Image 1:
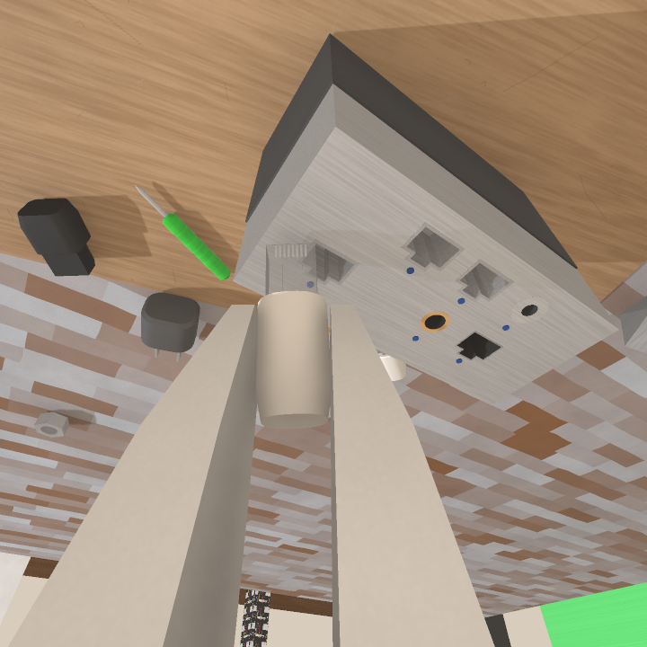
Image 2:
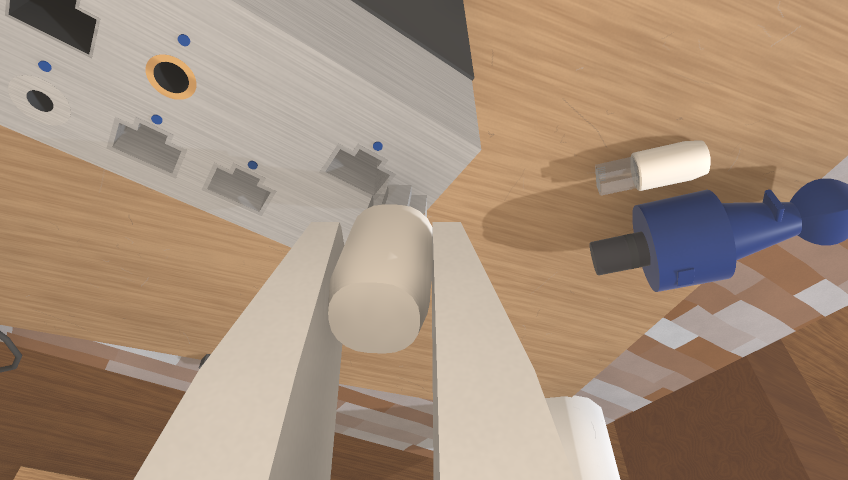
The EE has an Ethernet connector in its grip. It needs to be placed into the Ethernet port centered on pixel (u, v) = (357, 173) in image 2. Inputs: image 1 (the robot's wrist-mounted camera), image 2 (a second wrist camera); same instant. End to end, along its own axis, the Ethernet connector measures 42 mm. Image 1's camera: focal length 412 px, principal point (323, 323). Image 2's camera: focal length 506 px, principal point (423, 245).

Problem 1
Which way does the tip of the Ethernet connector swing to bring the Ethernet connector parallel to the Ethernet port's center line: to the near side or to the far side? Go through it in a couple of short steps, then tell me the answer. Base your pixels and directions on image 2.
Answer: Tip at (400, 208)
30 mm back along its center line: (383, 278)
If it were straight, that would be at (394, 320)
The difference has a component of 33.8 px to the near side
At about 3.69 px/mm, that's 33.8 / 3.69 = 9.2 mm
Its rear end leans asin(9.2 / 30) = 18° that way, so its tip points to the far side
Answer: near side
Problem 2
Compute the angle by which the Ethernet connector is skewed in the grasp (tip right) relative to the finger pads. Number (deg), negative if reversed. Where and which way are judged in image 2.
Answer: 3
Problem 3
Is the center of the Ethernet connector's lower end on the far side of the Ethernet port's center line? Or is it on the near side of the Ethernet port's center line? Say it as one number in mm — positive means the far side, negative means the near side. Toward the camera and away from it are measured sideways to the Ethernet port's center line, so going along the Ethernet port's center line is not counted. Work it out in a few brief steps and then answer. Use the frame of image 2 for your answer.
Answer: Image 2: tip at (400, 208), Ethernet port at (357, 173)
Image 1: tip at (291, 251), Ethernet port at (328, 263)
Let g be the gap along the axis, d the offset away from image 2's camera, and s the offset to the right in image 2
s ≈ 9.8 mm
In image 2 it looks 5.9 mm out along the axis: 0.61 g + 0.79 d - 0.06 s = 5.9
In image 1 it looks -3.0 mm out along the axis: 0.6 g - 0.79 d - 0.13 s = -3.0
Solving: g = 3.9 mm, d = 5.2 mm
Answer: 5.2
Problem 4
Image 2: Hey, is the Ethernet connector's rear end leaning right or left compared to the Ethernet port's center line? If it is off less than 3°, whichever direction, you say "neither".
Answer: left
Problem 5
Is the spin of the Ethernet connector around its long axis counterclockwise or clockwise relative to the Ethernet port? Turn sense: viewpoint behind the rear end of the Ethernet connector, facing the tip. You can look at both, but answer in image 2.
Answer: counterclockwise
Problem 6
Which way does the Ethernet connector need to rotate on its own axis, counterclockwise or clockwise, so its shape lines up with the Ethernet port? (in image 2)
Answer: clockwise
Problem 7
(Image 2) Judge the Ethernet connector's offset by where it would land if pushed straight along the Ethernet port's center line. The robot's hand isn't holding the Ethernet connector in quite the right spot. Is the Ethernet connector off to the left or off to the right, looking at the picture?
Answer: It's off to the right.
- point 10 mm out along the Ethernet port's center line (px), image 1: (328, 287)
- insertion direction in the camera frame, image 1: [0.00, -0.71, 0.71]
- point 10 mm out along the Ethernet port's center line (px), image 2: (353, 203)
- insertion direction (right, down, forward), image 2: [0.00, -0.71, 0.70]
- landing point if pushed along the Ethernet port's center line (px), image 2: (400, 196)
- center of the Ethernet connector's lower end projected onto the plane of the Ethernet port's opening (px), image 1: (292, 242)
